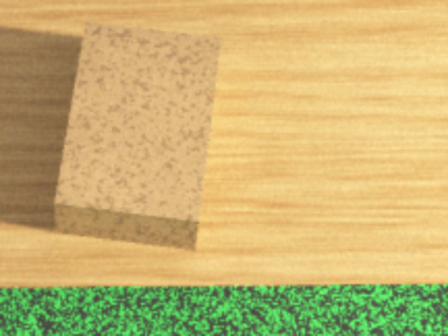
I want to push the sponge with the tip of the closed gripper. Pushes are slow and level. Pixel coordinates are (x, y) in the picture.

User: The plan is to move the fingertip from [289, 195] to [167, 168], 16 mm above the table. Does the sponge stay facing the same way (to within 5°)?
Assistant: No
